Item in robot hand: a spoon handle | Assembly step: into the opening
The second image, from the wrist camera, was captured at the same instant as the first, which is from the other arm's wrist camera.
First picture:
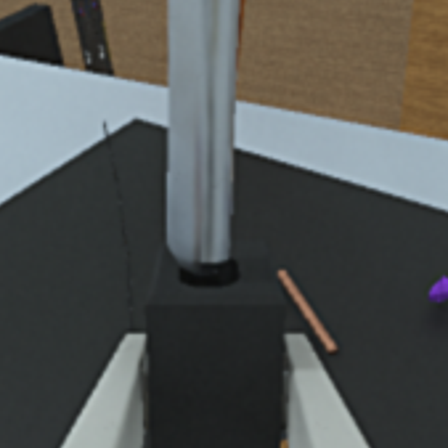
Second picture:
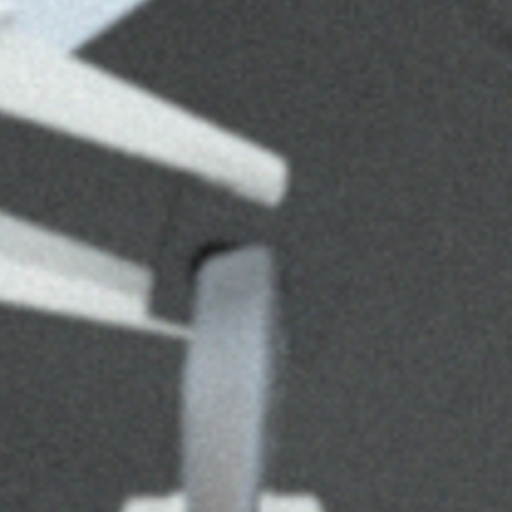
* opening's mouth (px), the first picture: (209, 270)
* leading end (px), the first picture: (197, 267)
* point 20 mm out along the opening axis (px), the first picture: (208, 177)
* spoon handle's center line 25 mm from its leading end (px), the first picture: (200, 149)
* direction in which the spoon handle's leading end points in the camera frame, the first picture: [-0.03, 0.95, 0.32]
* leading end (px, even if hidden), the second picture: (240, 266)
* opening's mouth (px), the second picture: (236, 276)
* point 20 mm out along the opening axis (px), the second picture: (237, 311)
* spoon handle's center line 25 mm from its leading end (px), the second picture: (237, 313)
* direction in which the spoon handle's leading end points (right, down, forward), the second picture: [-0.01, -0.36, 0.93]
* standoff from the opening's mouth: 0.7 mm
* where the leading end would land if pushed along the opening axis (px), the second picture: (240, 265)
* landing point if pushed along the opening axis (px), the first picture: (197, 270)
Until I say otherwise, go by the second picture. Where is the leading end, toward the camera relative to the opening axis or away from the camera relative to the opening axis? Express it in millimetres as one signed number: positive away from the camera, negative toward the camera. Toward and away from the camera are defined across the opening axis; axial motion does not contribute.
-2.3
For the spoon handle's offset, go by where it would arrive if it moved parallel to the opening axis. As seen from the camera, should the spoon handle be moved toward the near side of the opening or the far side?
far
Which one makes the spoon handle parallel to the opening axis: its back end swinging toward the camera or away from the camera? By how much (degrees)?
toward, 1.1°
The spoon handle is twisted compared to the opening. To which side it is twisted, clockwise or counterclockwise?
Counterclockwise
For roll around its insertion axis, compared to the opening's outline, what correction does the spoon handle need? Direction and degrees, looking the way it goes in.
Clockwise 36.2°
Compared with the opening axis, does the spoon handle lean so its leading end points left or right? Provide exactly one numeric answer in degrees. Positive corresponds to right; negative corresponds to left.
2.1
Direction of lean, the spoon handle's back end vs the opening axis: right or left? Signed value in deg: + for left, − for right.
2.1
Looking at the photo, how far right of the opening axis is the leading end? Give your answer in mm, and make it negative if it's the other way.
0.8
